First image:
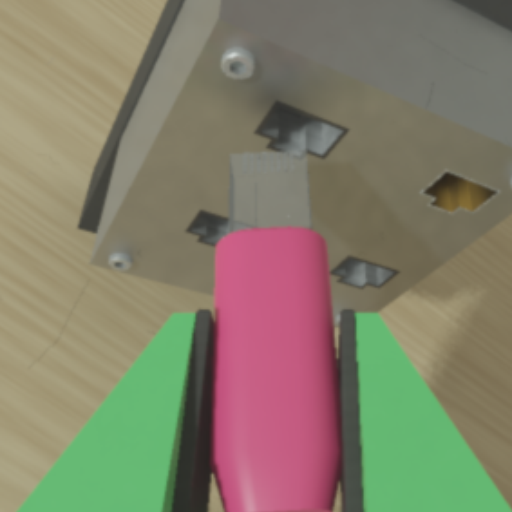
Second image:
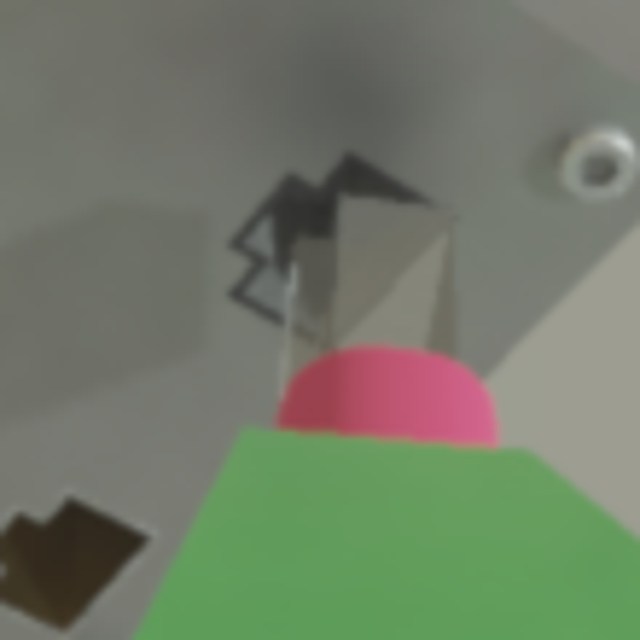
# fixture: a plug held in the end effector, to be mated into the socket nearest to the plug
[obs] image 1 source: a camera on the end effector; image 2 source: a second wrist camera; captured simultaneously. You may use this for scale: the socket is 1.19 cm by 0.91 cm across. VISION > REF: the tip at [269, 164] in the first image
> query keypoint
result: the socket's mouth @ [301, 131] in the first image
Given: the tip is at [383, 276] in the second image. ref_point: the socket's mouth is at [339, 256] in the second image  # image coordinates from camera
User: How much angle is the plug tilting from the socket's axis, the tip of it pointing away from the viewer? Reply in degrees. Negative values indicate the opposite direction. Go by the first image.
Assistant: -2.9

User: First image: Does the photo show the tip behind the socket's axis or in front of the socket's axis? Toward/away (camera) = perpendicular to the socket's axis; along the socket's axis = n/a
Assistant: In front

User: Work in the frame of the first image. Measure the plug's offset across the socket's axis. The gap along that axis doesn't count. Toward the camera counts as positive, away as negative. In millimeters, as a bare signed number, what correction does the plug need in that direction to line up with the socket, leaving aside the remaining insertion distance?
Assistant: -1

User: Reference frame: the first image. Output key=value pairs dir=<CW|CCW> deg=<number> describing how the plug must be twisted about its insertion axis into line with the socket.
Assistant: dir=CW deg=29.2

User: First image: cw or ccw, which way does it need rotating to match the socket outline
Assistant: cw

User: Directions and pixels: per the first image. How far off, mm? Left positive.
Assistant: 5 mm
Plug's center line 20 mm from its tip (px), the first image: [272, 278]
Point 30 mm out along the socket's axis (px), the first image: [298, 289]
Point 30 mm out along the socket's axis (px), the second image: [358, 581]
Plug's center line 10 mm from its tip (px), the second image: [381, 387]
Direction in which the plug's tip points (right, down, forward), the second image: [0.07, -0.66, 0.75]
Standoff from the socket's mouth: 9 mm
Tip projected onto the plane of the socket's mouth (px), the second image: [376, 195]
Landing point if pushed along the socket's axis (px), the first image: [271, 124]
